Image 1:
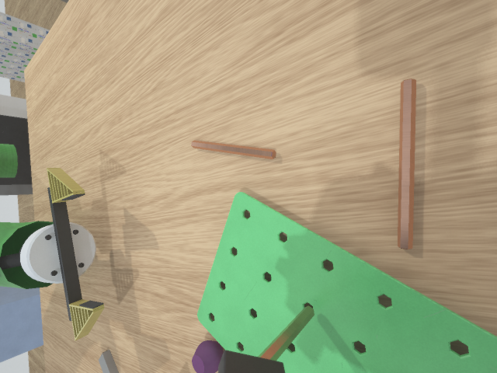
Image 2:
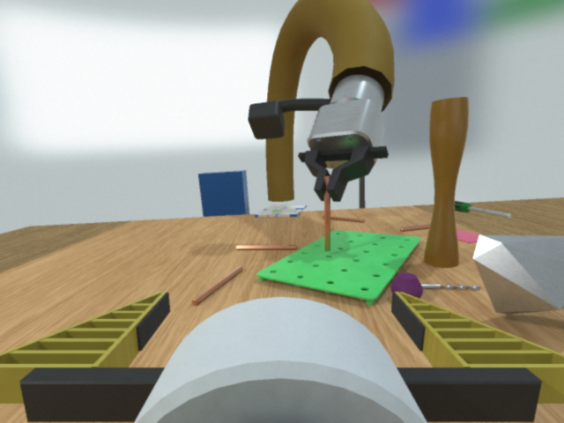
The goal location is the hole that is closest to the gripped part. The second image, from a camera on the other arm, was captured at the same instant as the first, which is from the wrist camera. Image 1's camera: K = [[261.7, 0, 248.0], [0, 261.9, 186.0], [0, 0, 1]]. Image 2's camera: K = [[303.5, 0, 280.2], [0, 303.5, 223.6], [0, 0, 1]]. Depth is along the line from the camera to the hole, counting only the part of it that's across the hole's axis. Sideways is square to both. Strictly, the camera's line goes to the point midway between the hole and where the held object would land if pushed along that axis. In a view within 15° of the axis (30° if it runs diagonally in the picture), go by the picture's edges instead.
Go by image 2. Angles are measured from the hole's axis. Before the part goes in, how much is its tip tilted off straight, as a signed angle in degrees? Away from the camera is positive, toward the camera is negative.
-2.1°

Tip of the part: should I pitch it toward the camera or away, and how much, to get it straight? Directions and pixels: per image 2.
Away, 2.1°

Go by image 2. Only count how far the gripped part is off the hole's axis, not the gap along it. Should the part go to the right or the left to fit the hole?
It should go to the right.

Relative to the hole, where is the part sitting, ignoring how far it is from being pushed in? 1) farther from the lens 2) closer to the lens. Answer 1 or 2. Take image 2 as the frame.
1

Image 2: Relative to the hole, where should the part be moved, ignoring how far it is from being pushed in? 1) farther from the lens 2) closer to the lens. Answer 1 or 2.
2

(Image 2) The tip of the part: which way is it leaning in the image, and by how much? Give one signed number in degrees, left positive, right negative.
1.5°

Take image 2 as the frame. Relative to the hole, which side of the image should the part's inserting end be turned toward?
Right

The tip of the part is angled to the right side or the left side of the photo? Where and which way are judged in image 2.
It is angled to the left side.
